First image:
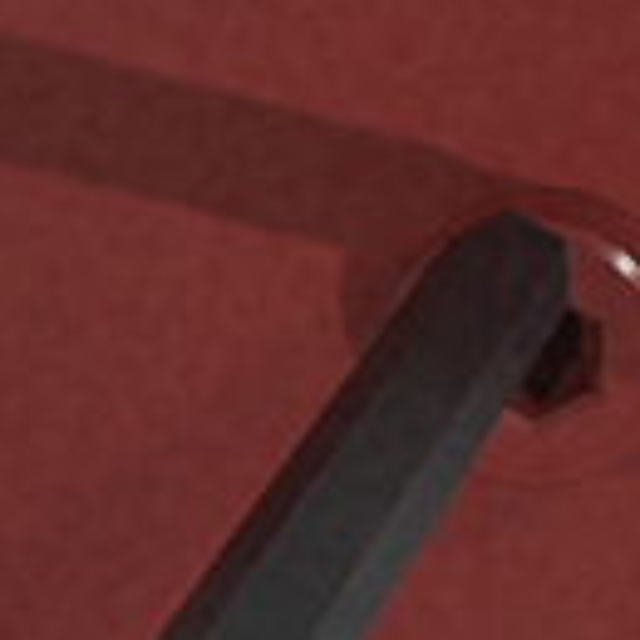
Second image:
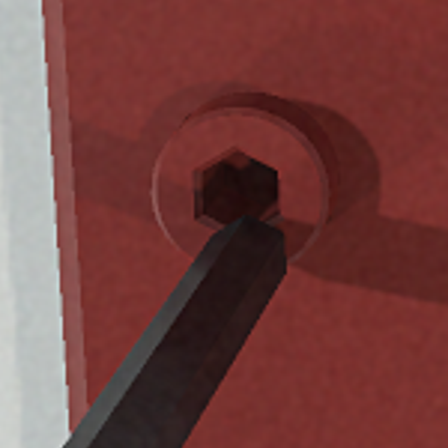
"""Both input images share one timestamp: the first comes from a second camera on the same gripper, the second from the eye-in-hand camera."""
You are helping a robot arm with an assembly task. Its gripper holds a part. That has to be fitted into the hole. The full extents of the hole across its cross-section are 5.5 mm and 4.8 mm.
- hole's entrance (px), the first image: (528, 358)
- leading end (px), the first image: (509, 269)
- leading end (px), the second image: (250, 251)
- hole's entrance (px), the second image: (239, 194)
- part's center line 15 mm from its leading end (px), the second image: (189, 346)
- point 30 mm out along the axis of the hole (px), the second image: (104, 382)
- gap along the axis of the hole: 0.2 mm
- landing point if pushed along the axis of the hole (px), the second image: (251, 250)
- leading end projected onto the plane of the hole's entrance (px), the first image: (511, 267)

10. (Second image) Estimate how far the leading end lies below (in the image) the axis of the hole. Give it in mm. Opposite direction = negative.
3.6

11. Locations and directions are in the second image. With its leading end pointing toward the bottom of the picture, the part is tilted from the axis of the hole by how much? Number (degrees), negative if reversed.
-1

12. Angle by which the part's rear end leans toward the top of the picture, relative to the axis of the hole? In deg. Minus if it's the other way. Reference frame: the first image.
1
